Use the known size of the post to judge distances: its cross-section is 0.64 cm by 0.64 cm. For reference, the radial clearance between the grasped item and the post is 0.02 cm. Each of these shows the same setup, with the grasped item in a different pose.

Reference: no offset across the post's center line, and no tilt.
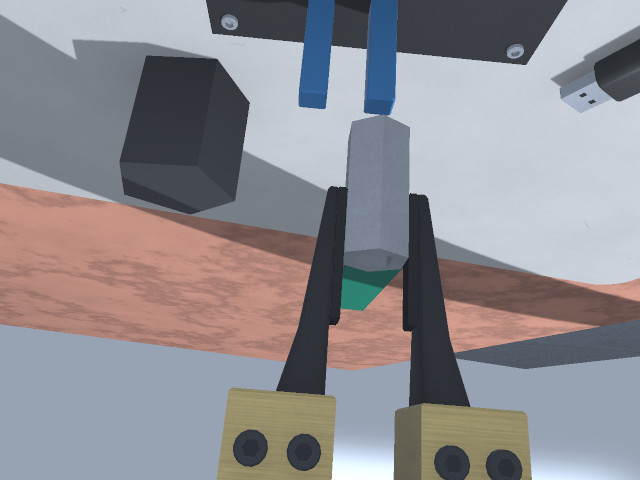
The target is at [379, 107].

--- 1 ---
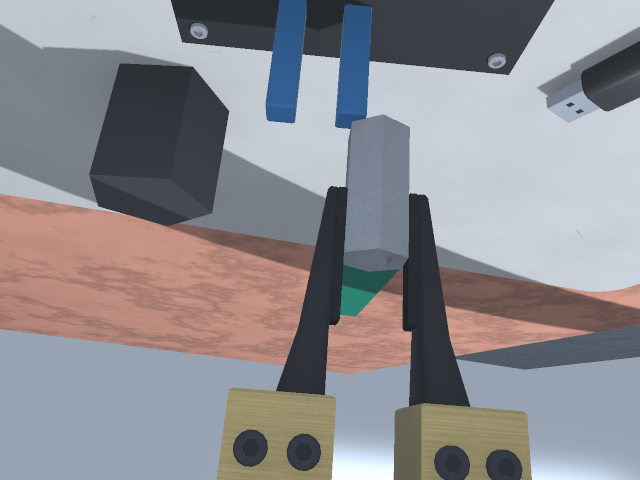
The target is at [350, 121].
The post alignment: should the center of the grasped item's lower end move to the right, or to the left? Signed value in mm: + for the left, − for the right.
+6.2
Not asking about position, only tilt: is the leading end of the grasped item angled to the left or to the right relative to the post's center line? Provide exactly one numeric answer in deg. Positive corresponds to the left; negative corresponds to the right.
0

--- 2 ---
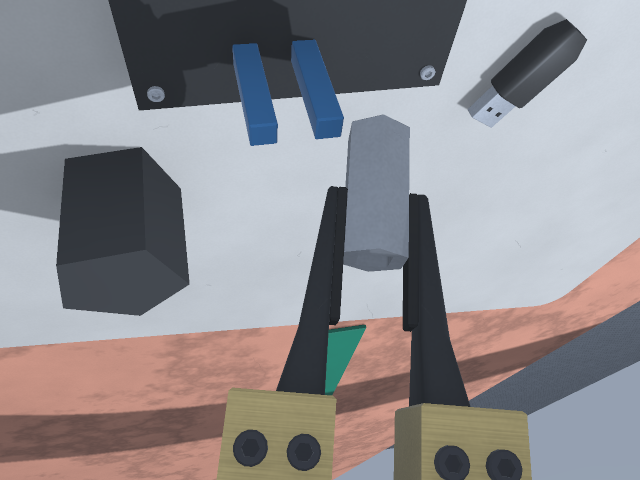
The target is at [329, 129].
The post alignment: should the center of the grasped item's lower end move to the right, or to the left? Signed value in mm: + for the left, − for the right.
+9.9
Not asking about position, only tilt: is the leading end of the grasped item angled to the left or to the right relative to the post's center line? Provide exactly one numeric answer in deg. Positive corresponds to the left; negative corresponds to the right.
-20
